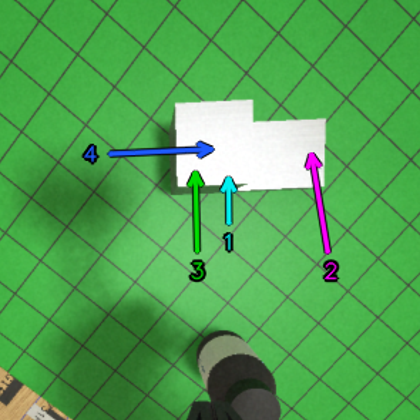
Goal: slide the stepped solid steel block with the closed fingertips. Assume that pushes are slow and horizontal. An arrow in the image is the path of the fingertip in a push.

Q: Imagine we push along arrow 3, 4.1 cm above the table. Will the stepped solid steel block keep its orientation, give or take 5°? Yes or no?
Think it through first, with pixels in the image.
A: The push goes from (197, 251) to (195, 173).
In the image, it goes mostly up.
The center of mass is at (226, 155). Projected to the push's height, it's at (231, 151).
The push's line passes left of the center of mass.
Pushing up, left of the center of mass, turns it clockwise.
Answer: No
